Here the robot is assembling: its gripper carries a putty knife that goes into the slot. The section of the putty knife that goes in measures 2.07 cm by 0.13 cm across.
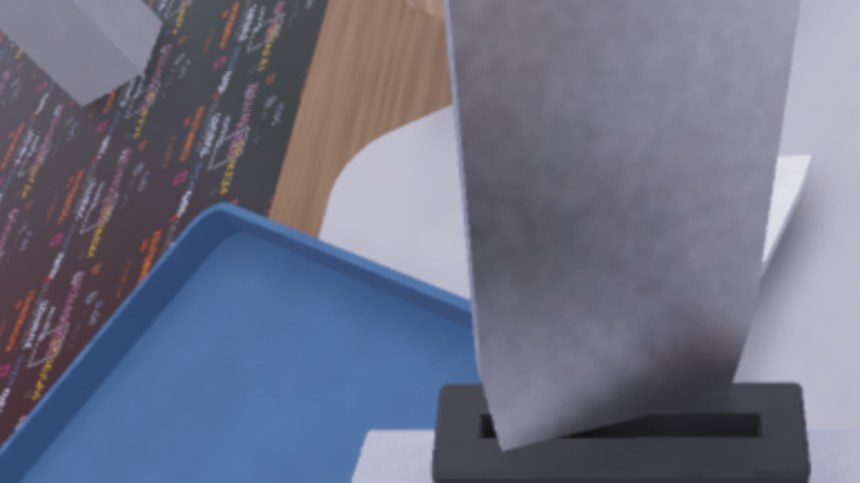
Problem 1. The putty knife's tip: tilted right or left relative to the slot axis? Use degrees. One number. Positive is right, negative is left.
-1
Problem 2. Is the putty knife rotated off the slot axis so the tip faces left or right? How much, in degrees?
Left, 1 degree
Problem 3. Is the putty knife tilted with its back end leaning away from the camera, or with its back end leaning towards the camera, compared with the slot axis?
Away
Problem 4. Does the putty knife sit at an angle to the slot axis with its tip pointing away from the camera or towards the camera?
Towards
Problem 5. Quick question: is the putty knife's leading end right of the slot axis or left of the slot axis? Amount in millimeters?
Left, 0.3 mm
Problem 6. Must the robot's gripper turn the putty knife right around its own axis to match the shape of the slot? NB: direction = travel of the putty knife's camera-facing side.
No
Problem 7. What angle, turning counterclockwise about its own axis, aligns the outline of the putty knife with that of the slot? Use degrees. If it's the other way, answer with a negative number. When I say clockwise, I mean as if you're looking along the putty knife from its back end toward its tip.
-20
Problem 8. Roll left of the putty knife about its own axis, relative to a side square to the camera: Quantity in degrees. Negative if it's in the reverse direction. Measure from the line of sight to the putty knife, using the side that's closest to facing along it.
-21
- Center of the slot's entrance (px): (620, 425)
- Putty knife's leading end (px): (616, 419)
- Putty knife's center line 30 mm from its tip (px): (628, 44)
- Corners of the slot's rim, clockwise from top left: (480, 414), (760, 413), (762, 437), (478, 438)
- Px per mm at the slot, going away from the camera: 10.1
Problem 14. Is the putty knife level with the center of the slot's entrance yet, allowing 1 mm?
Yes
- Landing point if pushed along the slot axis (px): (616, 425)
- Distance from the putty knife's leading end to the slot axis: 0.3 mm
